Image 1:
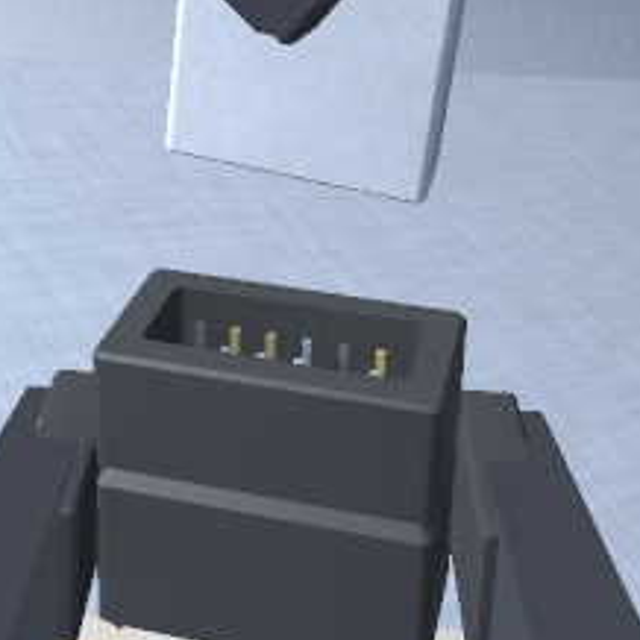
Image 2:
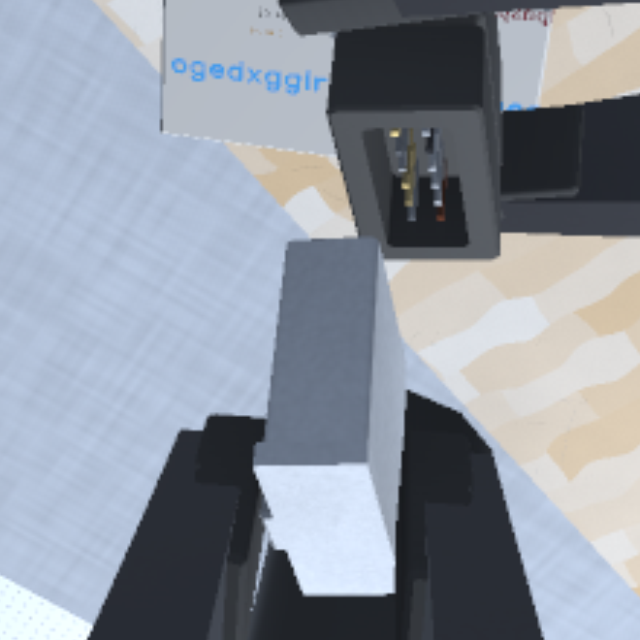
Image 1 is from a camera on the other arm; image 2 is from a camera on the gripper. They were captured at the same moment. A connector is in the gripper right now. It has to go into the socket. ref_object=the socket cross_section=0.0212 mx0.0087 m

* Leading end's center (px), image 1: (303, 155)
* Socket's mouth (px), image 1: (285, 330)
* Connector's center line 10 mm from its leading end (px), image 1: (318, 41)
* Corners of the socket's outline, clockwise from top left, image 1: (175, 285), (426, 323), (409, 381), (139, 338)
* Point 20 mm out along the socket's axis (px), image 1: (291, 94)
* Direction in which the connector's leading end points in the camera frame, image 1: [-0.11, 0.93, 0.36]
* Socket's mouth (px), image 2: (418, 191)
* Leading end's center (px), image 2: (349, 304)
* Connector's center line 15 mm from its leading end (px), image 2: (339, 450)
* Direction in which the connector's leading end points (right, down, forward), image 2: [0.07, -0.68, 0.73]
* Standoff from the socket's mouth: 12.5 mm
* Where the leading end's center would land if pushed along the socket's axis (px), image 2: (359, 193)
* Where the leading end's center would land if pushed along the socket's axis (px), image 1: (299, 294)
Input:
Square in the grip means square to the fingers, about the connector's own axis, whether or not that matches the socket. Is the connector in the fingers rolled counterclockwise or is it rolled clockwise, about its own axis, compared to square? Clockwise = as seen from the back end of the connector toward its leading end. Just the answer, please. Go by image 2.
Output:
Counterclockwise
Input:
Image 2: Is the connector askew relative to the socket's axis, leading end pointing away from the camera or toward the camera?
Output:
Away
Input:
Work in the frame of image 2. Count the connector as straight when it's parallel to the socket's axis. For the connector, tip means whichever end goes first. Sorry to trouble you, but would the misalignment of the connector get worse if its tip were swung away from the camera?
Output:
Yes
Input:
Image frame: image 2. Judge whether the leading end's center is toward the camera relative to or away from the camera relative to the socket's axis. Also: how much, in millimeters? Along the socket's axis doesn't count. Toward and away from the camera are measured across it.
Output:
Away, 1.3 mm
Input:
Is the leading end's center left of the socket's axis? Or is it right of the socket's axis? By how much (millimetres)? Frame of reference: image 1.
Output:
Right, 1.0 mm
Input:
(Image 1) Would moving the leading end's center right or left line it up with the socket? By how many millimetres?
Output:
Left, 1.0 mm
